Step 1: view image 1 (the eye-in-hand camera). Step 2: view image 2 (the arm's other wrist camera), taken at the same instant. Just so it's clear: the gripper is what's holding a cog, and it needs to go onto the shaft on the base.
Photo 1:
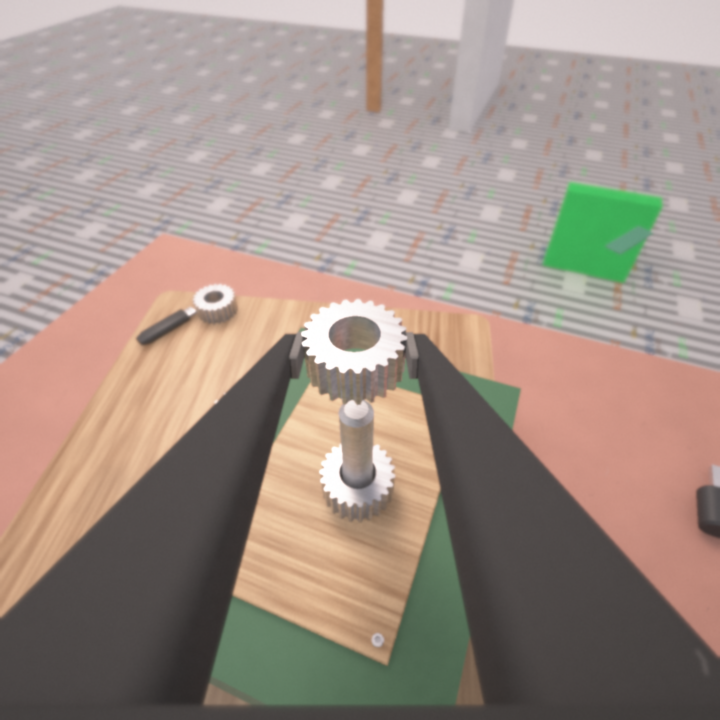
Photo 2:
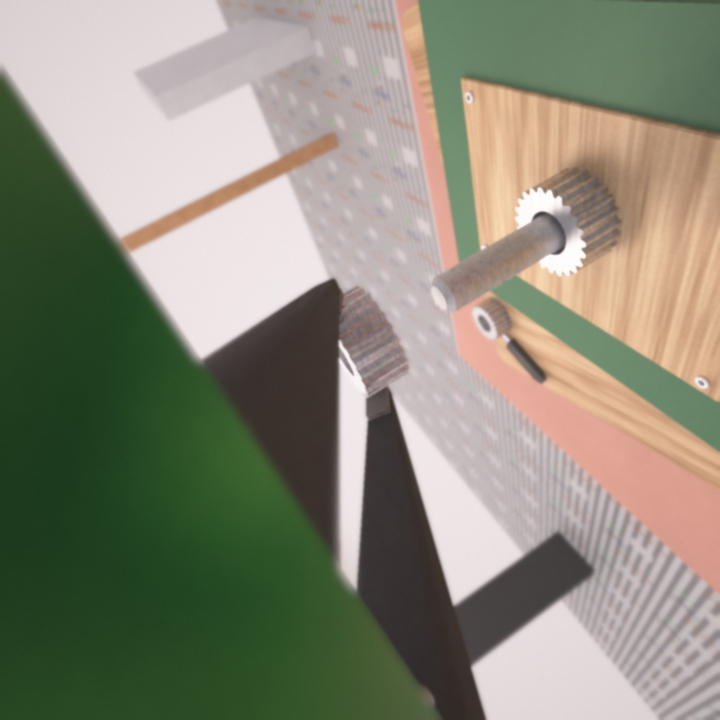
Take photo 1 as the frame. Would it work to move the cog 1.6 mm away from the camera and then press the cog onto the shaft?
No. That move goes the wrong way. Shift the cog 1.6 mm toward the camera. Then slide it straight on.
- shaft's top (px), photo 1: (356, 409)
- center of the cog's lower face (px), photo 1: (355, 366)
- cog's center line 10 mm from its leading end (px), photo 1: (354, 343)
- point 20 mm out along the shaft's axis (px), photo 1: (355, 370)
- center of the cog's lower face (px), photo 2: (381, 330)
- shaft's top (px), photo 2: (438, 298)
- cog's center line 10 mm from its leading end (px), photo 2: (352, 346)
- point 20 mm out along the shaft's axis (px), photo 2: (383, 331)
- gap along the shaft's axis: 20.1 mm
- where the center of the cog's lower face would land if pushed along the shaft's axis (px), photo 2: (436, 297)
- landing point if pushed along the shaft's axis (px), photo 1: (356, 405)
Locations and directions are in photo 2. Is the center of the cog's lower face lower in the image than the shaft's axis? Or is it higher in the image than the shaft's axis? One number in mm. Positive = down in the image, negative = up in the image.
-0.6
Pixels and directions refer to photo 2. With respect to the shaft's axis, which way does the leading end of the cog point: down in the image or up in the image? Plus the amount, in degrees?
0°
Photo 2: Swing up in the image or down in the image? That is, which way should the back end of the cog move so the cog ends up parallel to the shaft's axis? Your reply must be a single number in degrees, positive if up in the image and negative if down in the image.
0
